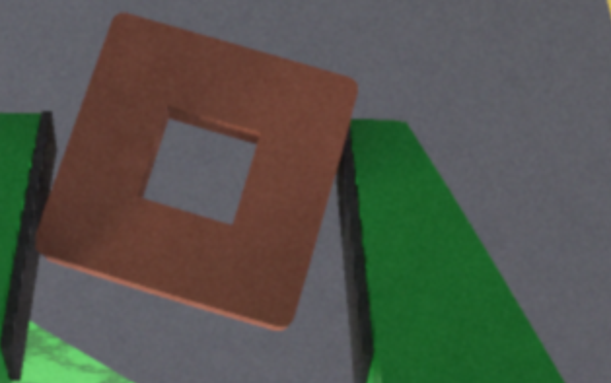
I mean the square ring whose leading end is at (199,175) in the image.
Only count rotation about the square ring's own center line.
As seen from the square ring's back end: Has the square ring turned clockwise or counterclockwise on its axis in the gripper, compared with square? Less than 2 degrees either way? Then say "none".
clockwise
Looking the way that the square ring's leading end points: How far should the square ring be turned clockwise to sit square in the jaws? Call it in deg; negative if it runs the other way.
-16
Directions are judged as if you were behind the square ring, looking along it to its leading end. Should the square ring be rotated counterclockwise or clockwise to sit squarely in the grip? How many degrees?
counterclockwise, 16 degrees
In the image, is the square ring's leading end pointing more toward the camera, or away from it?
away
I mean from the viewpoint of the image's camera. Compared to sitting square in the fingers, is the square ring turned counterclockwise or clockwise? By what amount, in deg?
clockwise, 16 degrees
